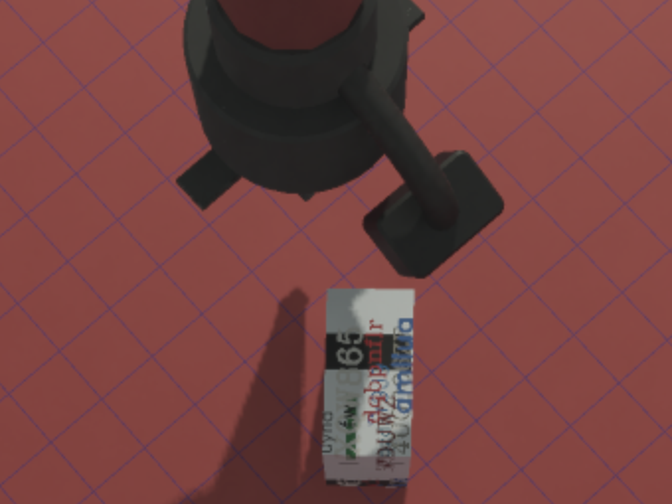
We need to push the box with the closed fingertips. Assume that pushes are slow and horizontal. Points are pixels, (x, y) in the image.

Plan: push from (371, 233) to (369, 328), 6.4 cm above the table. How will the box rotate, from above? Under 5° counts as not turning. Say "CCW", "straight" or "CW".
straight
